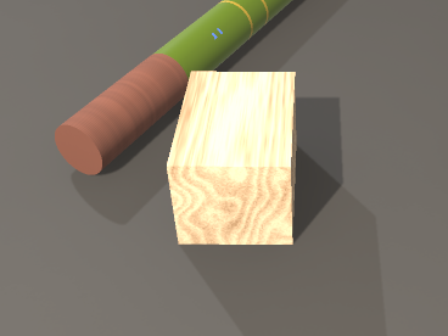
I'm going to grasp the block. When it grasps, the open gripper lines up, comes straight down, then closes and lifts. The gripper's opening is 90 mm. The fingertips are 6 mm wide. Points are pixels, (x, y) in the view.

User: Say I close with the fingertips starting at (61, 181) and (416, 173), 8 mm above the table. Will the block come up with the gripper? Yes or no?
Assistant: Yes
